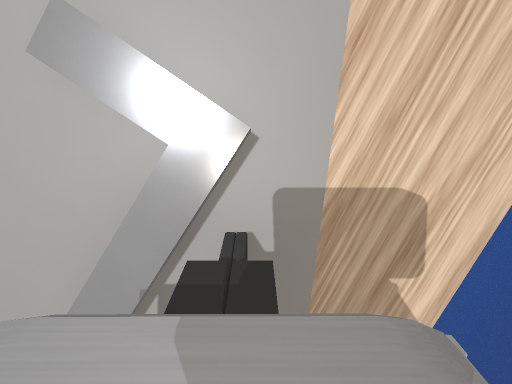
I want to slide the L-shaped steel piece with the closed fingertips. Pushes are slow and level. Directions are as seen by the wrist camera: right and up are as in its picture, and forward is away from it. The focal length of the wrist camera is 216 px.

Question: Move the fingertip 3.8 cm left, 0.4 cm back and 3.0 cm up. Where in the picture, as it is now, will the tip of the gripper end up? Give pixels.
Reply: [162, 189]

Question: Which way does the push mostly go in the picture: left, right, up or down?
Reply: left

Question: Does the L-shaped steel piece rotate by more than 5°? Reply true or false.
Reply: false
